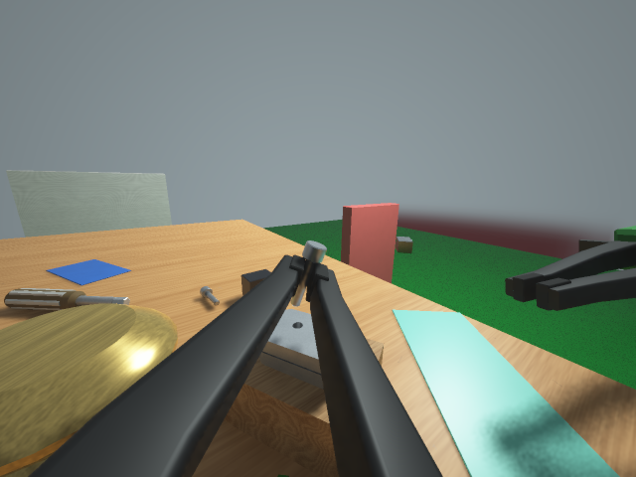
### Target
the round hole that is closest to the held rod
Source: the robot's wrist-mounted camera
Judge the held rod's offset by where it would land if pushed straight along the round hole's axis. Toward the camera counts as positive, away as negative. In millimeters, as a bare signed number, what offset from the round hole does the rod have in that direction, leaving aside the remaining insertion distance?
1.8
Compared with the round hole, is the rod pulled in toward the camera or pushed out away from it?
Pulled in
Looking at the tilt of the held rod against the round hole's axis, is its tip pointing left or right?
left
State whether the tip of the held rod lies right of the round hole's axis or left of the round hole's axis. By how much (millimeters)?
left, 1.4 mm
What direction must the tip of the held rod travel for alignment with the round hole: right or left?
right
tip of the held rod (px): [294, 304]
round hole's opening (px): [297, 325]
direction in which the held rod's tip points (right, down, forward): [-0.34, 0.91, 0.22]
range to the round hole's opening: 13.3 cm
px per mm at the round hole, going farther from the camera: 1.1
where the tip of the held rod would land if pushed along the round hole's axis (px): [294, 327]
